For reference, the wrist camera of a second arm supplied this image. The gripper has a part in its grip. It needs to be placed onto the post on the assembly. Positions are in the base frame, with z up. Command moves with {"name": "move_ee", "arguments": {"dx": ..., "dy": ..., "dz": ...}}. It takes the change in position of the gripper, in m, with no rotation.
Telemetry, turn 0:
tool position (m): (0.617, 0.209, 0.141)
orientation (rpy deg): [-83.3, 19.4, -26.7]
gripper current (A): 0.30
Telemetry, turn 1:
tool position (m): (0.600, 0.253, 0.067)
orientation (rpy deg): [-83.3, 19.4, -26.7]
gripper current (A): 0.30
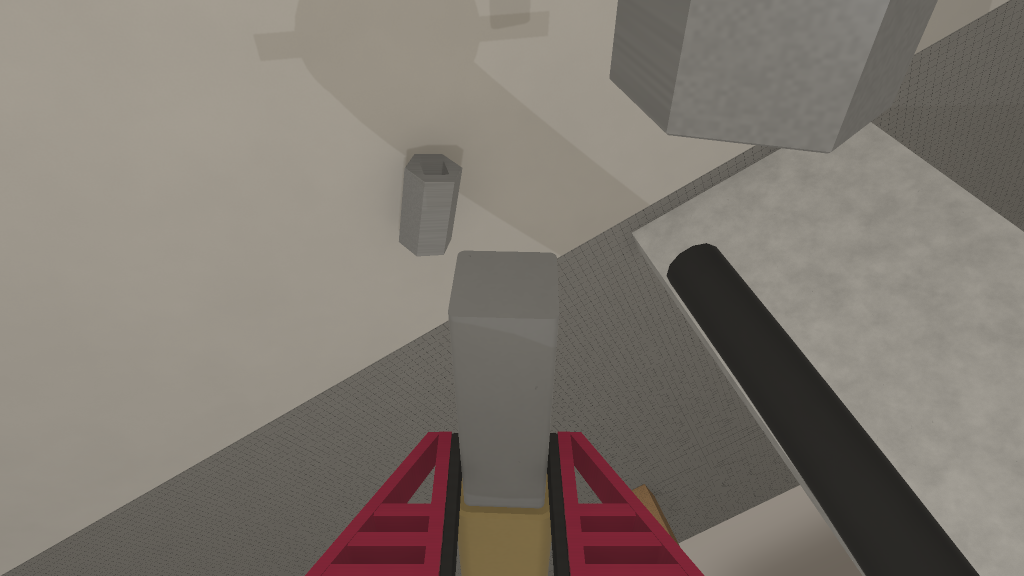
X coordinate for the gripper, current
0.600 m
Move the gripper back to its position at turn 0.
{"name": "move_ee", "arguments": {"dx": 0.017, "dy": -0.044, "dz": 0.074}}
